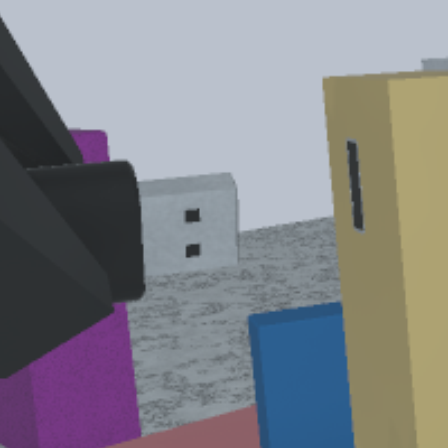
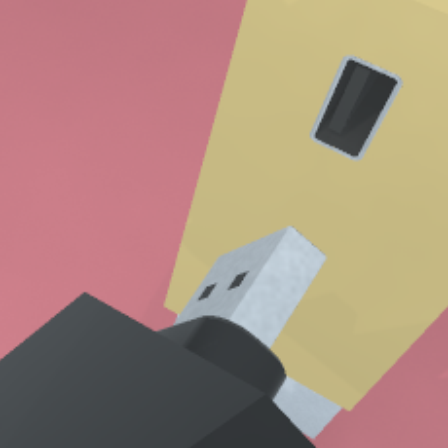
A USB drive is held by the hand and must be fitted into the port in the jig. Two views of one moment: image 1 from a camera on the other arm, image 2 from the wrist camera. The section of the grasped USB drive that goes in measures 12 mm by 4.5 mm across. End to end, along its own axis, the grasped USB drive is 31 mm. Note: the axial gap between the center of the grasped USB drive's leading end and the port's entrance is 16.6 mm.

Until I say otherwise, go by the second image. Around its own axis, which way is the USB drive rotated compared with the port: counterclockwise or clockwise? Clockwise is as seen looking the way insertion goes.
clockwise
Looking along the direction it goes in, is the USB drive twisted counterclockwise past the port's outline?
No.
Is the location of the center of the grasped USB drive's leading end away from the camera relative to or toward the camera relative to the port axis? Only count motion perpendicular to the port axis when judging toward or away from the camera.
away
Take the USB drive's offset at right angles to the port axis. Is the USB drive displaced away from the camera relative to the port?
Yes
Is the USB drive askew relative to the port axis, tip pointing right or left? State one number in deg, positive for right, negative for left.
0.0
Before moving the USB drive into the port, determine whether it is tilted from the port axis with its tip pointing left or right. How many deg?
0.0°
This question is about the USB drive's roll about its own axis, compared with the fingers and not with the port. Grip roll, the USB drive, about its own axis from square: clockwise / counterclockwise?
counterclockwise
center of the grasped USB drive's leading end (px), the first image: (234, 218)
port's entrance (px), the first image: (355, 185)
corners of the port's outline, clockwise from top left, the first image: (346, 140), (356, 142), (364, 231), (354, 227)
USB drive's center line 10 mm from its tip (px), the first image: (154, 228)
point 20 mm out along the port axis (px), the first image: (205, 202)
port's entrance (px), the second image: (353, 110)
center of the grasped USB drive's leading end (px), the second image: (270, 255)
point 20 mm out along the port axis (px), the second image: (250, 266)
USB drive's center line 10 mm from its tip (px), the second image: (216, 338)
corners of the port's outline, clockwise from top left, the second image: (348, 57), (398, 79), (356, 158), (313, 137)
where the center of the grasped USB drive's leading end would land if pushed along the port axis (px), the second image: (352, 129)
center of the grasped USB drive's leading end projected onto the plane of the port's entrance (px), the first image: (358, 204)
